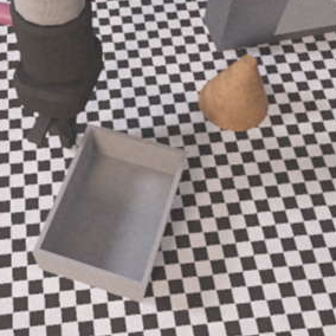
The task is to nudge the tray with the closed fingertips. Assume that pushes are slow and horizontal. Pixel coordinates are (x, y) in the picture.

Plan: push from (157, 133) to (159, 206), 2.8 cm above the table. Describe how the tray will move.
It slides, and turns clockwise by about 30° (seen from above).
